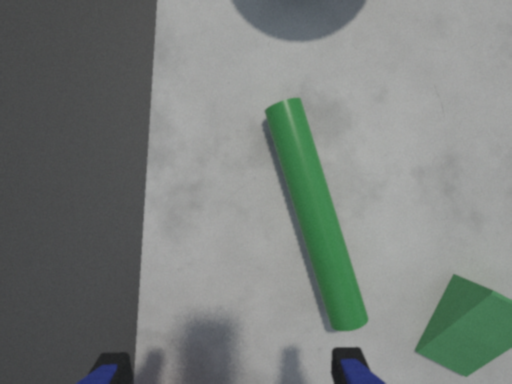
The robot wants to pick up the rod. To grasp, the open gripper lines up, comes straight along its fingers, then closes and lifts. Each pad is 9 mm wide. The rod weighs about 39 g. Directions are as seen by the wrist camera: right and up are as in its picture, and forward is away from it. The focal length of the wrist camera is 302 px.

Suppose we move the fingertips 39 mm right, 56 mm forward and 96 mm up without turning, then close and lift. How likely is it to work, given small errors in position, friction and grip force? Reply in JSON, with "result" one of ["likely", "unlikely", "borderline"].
{"result": "unlikely"}

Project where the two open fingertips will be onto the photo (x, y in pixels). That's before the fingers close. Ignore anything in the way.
(251, 117) and (379, 114)

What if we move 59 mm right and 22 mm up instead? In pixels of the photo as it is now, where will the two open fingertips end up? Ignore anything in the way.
(309, 297) and (509, 293)

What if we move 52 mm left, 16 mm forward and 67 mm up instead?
(13, 168) and (184, 163)
